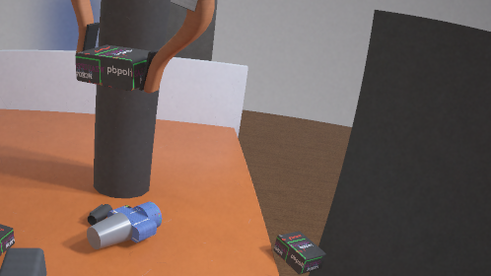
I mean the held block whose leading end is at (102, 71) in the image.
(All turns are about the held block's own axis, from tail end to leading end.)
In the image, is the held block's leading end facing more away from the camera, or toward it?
toward

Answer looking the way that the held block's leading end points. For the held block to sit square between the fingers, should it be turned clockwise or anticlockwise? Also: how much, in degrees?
15° anticlockwise

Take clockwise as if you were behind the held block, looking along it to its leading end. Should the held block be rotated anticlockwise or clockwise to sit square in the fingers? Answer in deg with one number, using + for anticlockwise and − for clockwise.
15

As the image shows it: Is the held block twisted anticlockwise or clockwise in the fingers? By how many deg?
15° anticlockwise

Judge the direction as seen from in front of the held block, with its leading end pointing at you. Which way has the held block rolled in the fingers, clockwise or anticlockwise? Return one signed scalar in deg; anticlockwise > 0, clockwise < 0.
15
